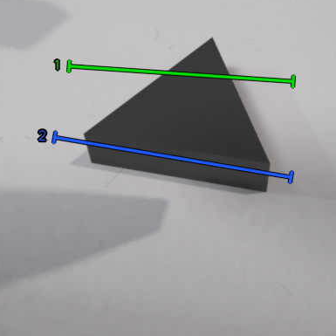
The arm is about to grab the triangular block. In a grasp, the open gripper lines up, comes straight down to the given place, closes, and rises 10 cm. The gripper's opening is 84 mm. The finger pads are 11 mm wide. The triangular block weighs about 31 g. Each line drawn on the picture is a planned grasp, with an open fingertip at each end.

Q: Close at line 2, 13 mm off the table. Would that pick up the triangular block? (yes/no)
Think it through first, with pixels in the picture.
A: Open fingertips: (54, 137) and (290, 177)
Way in: clear.
The fingers overlap it by 3 mm from their tips.
Width at the pads: 65 mm
Once gripped, the pads press on it head-on.
Weight: about 31 g
Center of mass: (189, 120), 20 mm horizontally from the middle of where it's gripped
The pads can hold that.
Answer: yes
